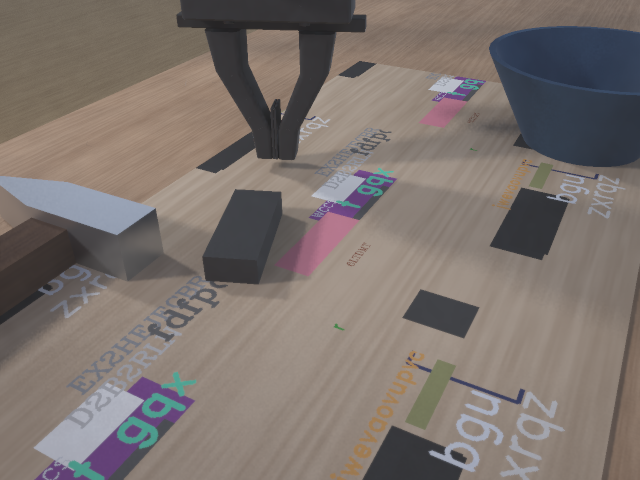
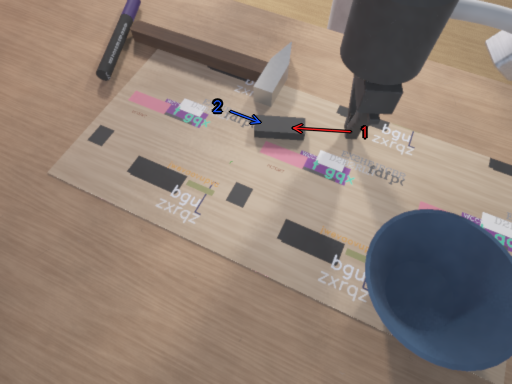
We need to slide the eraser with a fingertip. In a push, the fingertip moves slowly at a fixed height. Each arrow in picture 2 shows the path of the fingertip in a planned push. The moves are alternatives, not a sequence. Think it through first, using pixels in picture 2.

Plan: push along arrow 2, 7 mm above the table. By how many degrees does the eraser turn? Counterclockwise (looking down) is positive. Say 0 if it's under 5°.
Center of mass: (279, 127)
Path: (230, 111) to (259, 122)
Looking along the push, its line passes 3 mm right of the center of mass.
That leaves almost no lever to turn it.
Answer: 0

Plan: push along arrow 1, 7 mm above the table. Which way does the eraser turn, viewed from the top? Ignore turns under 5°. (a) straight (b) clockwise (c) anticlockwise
Center of mass: (279, 127)
Path: (350, 131) to (293, 128)
The line of the push goes through the center of mass.
That leaves almost no lever to turn it.
Answer: a
